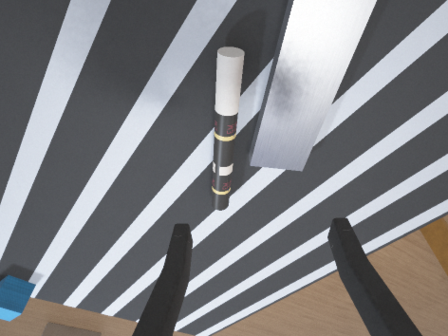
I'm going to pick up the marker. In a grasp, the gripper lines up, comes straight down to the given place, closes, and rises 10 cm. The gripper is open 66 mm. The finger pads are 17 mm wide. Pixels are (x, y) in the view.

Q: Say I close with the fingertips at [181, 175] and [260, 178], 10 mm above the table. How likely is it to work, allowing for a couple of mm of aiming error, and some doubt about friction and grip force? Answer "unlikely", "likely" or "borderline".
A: borderline
